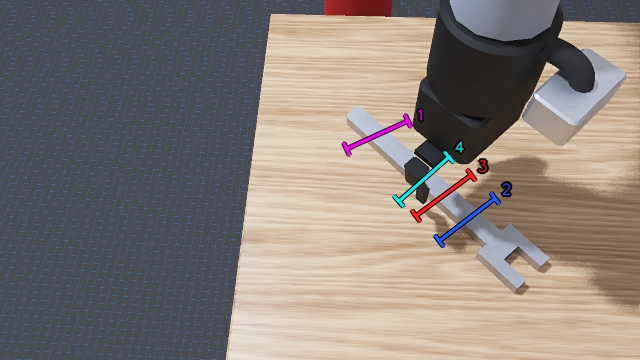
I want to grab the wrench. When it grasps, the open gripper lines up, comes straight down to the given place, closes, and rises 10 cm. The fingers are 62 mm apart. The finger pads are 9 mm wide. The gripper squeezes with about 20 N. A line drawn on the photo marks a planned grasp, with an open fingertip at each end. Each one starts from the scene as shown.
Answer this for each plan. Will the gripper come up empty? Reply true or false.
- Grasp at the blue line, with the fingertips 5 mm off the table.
false
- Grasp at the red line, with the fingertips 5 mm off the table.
false
